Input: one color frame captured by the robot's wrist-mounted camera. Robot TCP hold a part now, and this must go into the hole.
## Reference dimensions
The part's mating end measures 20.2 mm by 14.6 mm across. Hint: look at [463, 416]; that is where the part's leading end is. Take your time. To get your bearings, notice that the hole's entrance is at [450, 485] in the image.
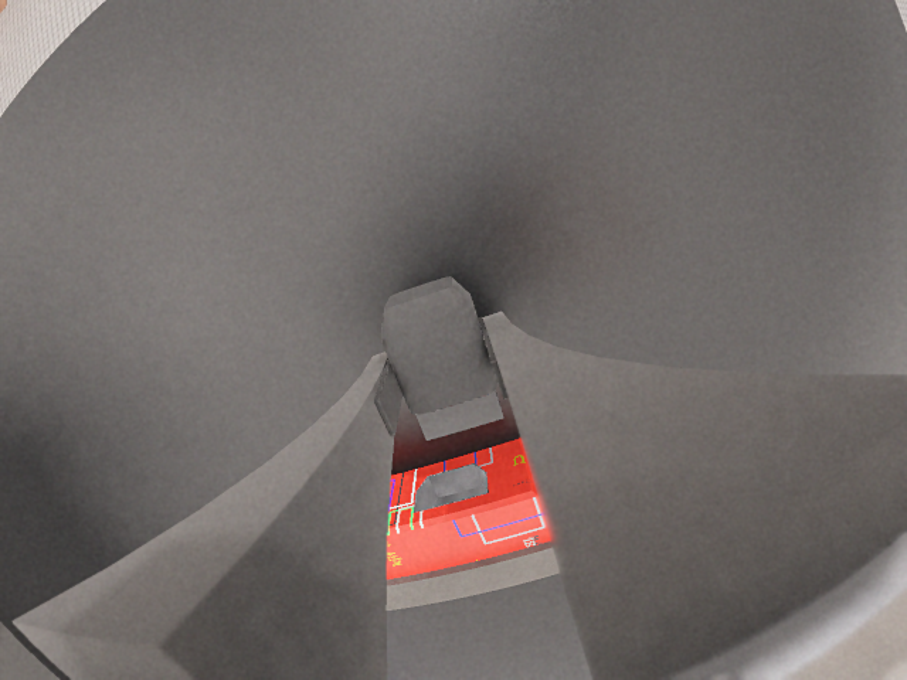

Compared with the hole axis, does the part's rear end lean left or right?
Right
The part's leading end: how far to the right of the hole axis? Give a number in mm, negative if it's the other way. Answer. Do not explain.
10.6
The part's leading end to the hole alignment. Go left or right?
Left
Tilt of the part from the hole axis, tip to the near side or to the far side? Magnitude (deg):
Far side, 1 degree
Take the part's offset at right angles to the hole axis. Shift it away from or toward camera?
Toward
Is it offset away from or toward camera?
Away
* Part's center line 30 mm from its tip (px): [426, 311]
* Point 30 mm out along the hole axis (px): [410, 395]
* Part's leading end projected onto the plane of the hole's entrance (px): [484, 468]
